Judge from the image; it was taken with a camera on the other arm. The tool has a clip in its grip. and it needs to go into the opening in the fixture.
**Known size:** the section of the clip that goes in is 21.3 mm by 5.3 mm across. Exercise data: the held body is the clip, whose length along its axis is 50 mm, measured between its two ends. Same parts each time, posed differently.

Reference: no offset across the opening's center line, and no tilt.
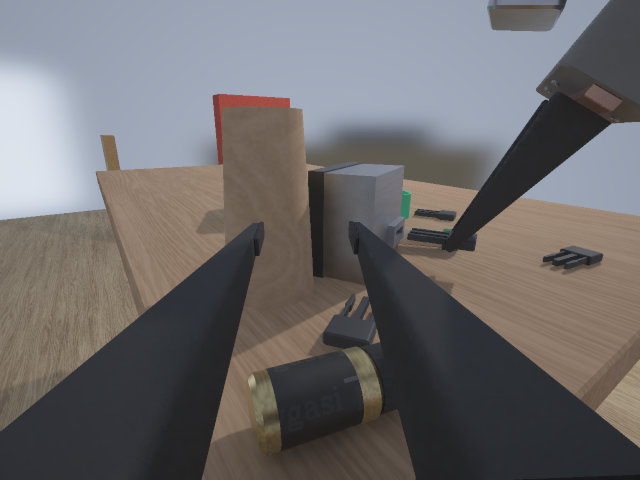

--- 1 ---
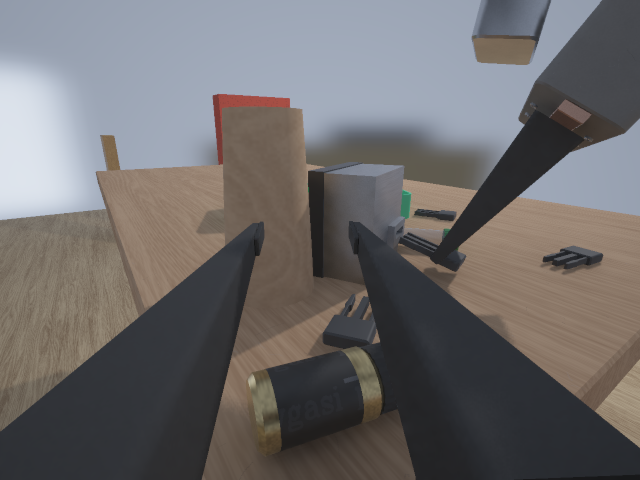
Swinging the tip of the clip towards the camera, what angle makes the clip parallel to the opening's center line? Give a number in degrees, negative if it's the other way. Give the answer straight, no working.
+3

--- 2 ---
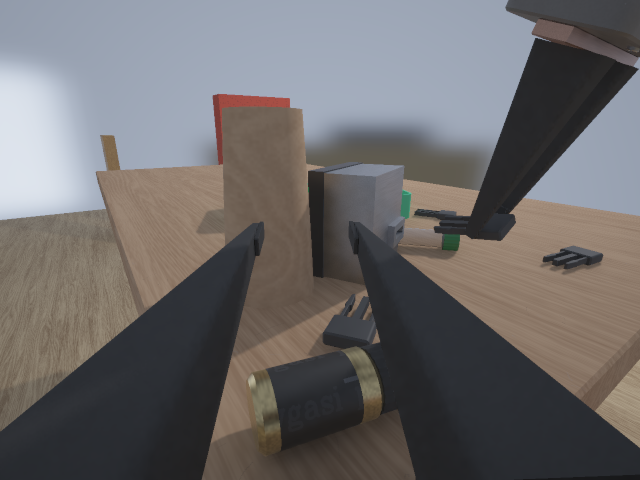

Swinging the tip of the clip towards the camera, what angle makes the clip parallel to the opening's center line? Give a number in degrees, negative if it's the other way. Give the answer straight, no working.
+25
